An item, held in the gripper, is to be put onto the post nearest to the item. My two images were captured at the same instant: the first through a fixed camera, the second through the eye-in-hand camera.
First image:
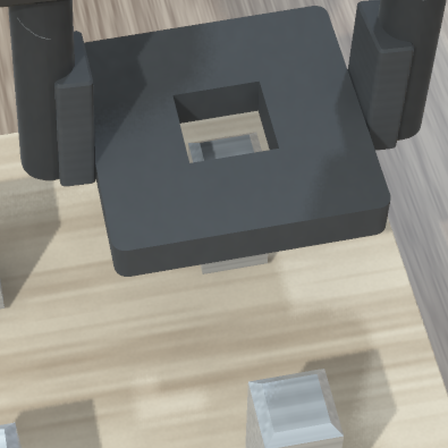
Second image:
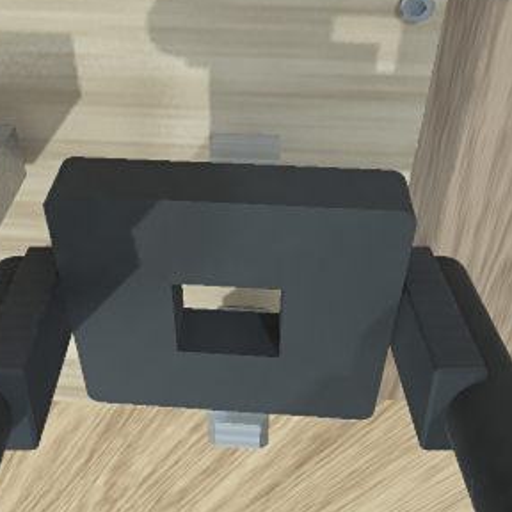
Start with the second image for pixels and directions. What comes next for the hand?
It's lined up and straight, so slide it straight on.
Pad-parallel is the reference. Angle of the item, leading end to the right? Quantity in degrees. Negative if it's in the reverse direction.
4.1
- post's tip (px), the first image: [229, 157]
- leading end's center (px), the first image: [224, 150]
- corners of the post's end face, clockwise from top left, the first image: [199, 142], [249, 134], [260, 173], [209, 181]
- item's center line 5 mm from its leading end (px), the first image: [225, 134]
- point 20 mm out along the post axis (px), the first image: [230, 90]
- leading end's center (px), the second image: [231, 278]
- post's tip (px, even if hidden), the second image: [238, 265]
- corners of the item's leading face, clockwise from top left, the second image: [59, 154], [408, 169], [366, 375], [100, 358]
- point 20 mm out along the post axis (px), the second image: [230, 372]
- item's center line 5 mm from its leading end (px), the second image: [229, 302]
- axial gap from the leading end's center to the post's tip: 3 mm
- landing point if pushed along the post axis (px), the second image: [232, 265]
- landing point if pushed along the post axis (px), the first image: [224, 159]
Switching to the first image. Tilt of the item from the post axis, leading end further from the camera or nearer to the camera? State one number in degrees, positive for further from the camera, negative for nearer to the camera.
0.1
